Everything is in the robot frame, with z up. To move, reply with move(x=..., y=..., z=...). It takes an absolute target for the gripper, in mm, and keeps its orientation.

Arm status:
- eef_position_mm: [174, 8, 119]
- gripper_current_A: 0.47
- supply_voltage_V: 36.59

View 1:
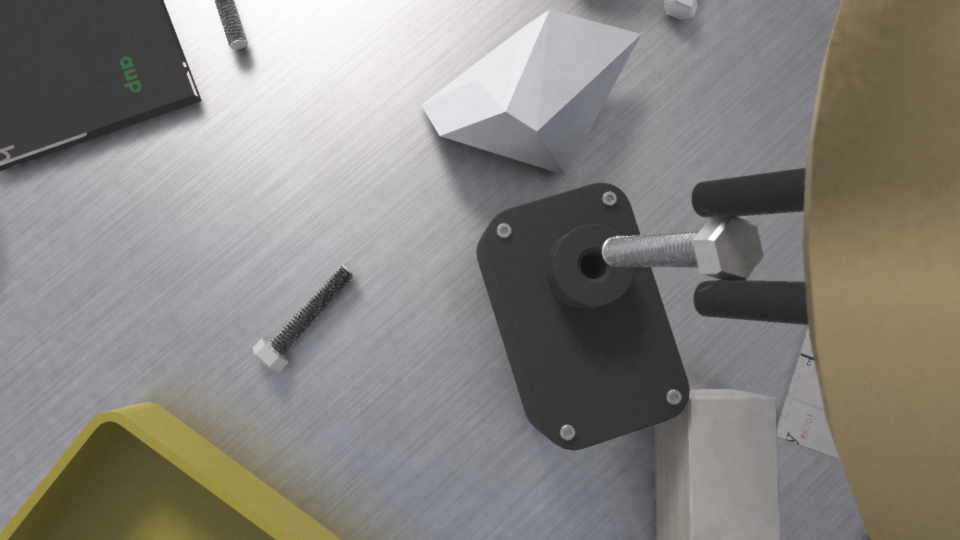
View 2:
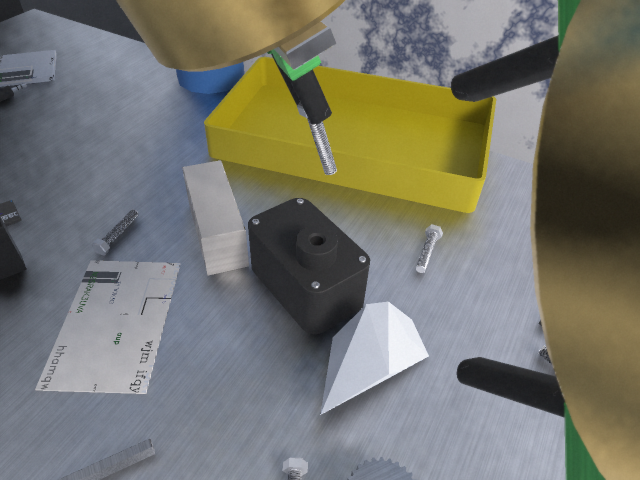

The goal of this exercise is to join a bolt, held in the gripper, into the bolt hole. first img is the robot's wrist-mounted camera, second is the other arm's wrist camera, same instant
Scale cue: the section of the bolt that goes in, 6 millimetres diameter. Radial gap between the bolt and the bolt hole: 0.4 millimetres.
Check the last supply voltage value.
36.59 V
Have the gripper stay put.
move(x=174, y=8, z=119)
